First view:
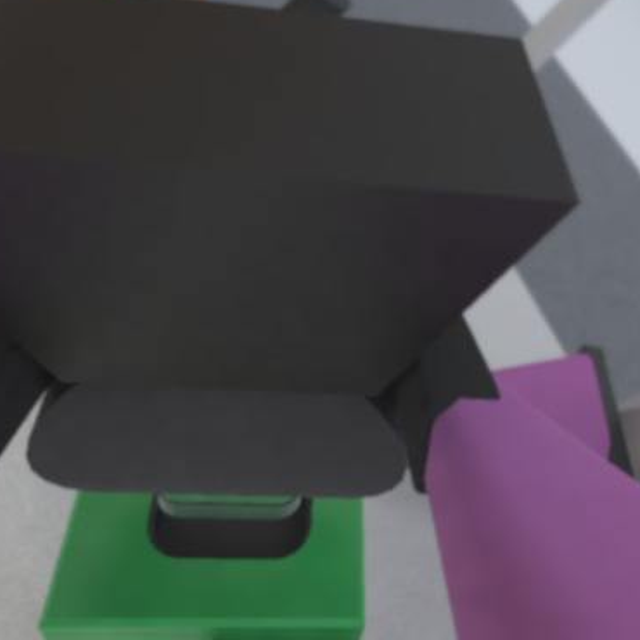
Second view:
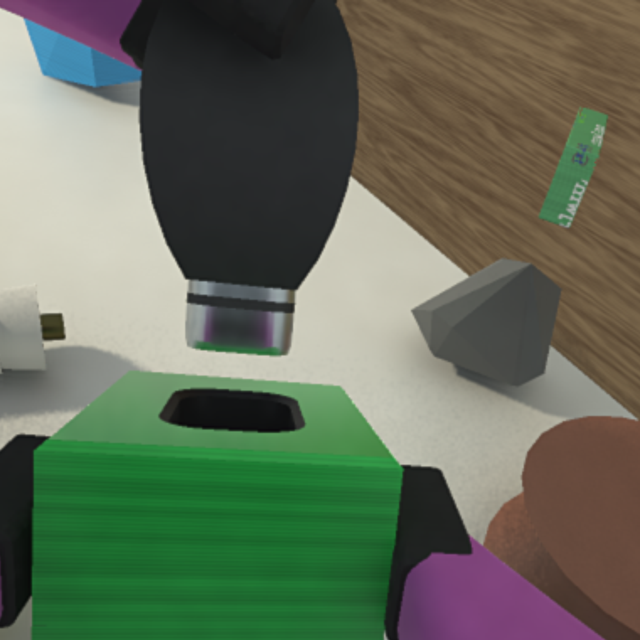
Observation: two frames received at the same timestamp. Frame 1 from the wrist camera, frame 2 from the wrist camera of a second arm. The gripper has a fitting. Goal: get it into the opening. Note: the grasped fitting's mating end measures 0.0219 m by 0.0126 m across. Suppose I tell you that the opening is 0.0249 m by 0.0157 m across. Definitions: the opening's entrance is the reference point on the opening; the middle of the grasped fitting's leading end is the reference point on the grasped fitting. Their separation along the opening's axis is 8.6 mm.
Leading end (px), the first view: (232, 481)
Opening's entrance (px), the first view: (232, 505)
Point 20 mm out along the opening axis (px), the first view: (232, 446)
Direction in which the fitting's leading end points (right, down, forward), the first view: [-0.15, 0.72, 0.68]
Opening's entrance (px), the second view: (235, 407)
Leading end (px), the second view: (239, 343)
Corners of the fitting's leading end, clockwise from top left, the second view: (198, 332), (282, 339), (289, 357), (184, 349)
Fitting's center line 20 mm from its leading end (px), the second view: (250, 186)
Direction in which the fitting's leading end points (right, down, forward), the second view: [-0.11, 0.98, 0.18]
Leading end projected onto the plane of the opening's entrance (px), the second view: (235, 407)
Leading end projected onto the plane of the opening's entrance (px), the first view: (232, 505)

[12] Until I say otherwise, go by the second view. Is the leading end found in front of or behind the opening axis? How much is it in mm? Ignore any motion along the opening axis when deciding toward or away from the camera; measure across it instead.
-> 0.0 mm

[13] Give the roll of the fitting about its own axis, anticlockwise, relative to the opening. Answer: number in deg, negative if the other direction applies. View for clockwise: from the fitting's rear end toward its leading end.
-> 0

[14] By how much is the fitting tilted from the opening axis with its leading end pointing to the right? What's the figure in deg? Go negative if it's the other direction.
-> 0

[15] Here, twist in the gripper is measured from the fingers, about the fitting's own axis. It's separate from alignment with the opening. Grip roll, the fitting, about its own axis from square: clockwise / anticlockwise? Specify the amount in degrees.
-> 0°
